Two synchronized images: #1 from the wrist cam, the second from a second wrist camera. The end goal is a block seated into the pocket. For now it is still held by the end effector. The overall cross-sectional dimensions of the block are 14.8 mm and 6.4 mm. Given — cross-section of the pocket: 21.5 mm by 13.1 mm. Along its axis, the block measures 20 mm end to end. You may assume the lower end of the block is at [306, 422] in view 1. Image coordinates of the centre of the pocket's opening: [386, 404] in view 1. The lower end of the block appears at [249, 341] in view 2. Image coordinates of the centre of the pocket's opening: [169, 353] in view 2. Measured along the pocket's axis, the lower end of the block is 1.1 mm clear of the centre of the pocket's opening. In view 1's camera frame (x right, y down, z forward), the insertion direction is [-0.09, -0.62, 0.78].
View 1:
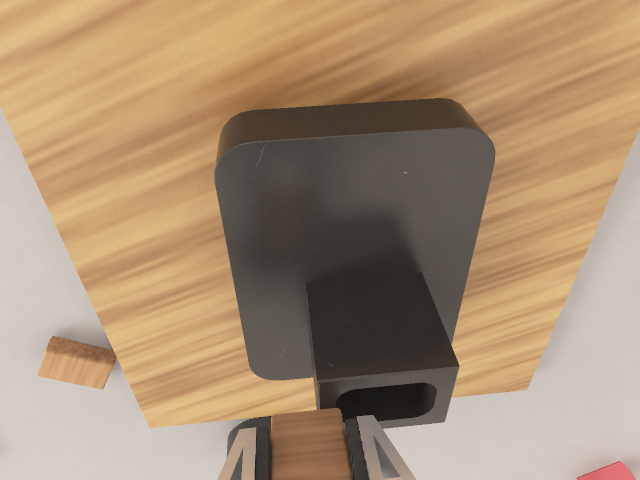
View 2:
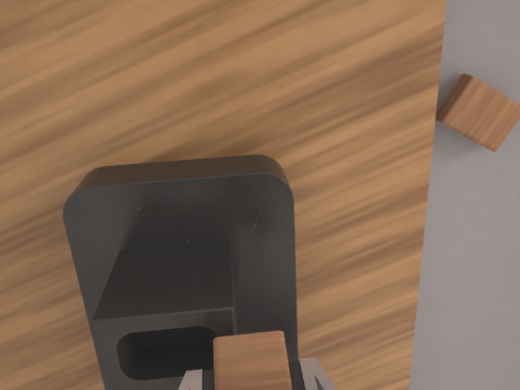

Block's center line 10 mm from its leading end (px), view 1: [309, 458]

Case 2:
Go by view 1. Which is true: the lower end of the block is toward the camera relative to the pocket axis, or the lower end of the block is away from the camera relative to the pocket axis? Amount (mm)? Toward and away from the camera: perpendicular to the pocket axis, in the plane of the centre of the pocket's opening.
Away, 0.4 mm
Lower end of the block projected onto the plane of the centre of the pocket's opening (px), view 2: [248, 337]
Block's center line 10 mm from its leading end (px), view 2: [253, 386]

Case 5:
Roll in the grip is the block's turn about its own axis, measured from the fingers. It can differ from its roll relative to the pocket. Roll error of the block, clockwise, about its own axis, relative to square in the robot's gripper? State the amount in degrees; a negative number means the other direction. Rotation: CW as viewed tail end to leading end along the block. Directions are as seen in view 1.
0
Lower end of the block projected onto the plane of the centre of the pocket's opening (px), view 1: [306, 417]

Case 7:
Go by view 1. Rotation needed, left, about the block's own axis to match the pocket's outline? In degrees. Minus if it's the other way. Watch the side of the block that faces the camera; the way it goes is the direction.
-1

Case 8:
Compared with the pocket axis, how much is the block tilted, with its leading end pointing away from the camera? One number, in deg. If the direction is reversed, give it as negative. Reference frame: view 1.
18

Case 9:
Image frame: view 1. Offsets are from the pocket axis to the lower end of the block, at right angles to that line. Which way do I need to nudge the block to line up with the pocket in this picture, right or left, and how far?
Right, 17.3 mm
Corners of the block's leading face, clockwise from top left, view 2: [212, 336], [283, 329], [283, 345], [215, 352]

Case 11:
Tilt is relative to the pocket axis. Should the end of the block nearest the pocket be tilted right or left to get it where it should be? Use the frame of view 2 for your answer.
right

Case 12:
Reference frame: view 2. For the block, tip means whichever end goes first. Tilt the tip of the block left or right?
Right

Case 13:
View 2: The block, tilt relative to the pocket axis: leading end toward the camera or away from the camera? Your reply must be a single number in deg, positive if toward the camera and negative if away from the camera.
18

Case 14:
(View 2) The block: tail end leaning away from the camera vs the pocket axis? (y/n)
Yes
